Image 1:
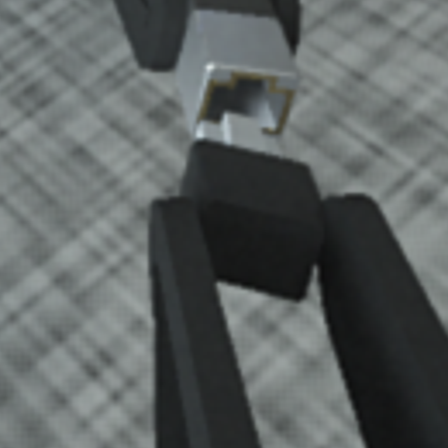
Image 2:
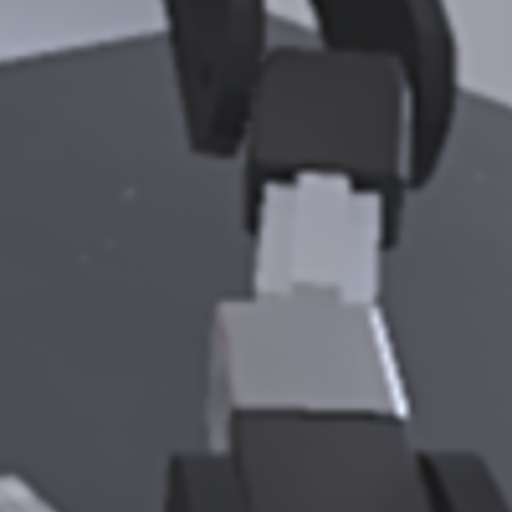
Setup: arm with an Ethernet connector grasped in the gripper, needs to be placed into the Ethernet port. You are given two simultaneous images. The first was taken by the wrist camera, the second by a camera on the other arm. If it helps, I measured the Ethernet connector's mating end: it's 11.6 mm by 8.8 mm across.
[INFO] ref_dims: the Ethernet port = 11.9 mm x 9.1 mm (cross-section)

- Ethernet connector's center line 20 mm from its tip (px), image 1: (245, 203)
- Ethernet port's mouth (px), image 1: (245, 107)
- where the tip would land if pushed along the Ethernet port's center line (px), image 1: (221, 111)
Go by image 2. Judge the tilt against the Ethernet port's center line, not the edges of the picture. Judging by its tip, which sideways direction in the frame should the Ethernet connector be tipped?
Right
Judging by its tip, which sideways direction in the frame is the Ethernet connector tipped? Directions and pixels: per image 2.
Left
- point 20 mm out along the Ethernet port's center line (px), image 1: (272, 193)
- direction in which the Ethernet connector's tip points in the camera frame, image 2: [-0.23, 0.66, -0.72]
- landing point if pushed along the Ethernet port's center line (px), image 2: (325, 376)
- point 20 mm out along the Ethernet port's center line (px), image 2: (267, 248)
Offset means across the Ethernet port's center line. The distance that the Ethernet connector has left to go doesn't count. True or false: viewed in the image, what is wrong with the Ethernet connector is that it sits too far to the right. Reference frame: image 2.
True
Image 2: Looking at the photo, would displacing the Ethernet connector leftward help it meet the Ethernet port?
Yes
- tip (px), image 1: (232, 148)
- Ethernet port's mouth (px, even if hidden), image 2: (289, 363)
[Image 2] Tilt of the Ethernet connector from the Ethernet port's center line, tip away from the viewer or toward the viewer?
away
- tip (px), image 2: (312, 319)
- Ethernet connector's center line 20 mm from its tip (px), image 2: (324, 175)
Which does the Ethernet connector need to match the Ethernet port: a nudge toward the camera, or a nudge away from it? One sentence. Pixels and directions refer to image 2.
It needs a nudge toward the camera.
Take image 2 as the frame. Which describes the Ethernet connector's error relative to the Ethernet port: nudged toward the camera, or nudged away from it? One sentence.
It's nudged away from the camera.
